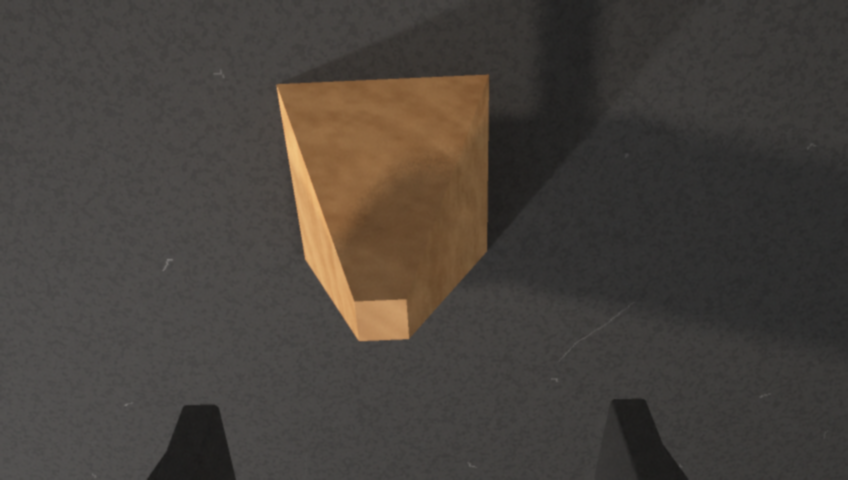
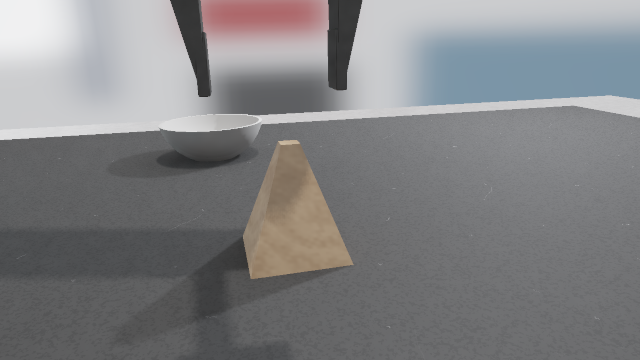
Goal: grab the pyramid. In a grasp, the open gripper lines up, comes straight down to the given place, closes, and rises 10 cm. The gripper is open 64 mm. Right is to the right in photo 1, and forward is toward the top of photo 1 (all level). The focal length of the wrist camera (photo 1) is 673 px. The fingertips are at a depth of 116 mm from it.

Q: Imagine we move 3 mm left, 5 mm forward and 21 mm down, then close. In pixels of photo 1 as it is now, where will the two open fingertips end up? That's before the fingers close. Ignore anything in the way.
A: (233, 340) and (562, 336)

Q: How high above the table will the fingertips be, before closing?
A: 69 mm

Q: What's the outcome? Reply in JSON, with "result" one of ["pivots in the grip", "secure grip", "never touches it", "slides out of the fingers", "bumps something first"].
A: {"result": "never touches it"}

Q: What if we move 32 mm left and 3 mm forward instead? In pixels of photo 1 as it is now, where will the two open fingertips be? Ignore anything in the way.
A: (36, 435) and (417, 430)

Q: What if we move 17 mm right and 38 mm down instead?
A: (347, 305) and (638, 301)

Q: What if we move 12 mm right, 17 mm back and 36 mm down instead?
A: (327, 369) and (605, 365)
